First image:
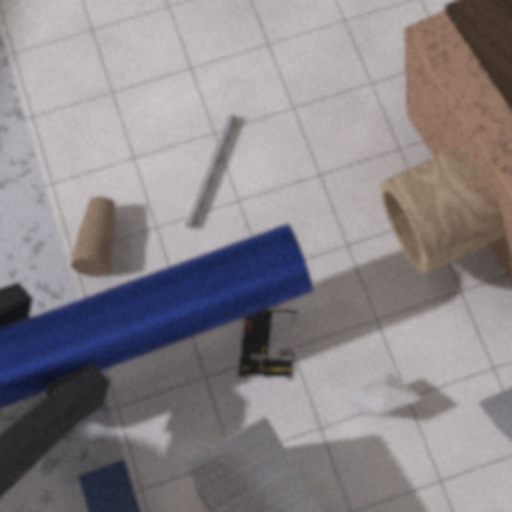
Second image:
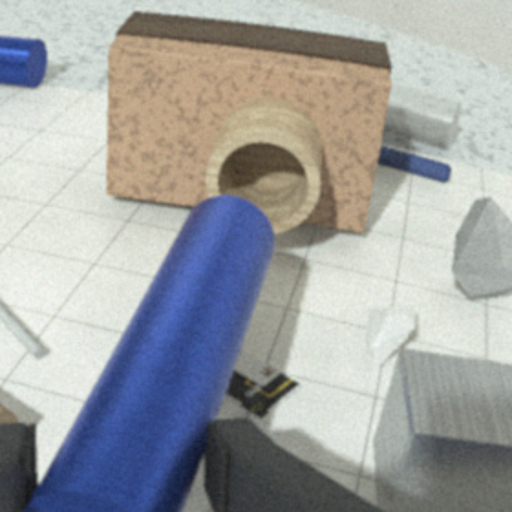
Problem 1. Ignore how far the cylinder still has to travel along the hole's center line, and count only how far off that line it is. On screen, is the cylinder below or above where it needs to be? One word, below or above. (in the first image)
above
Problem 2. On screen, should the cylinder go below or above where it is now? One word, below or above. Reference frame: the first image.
below
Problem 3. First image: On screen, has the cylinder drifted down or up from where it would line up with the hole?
Up
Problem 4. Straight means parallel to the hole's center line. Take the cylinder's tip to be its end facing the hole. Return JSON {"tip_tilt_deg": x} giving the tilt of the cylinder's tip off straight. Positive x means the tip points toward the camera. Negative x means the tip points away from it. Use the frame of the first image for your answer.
{"tip_tilt_deg": 2}
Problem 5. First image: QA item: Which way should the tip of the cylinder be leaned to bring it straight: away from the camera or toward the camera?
The tip should be leaned 2° away from the camera.
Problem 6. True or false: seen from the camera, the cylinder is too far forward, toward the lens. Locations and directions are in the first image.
False
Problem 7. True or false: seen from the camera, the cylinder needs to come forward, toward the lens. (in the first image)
True
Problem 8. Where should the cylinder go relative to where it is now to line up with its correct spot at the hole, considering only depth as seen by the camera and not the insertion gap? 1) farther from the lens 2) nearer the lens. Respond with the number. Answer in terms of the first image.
2
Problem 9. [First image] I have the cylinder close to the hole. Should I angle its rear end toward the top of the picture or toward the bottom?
Bottom
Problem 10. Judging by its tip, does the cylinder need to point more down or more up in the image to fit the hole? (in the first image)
up
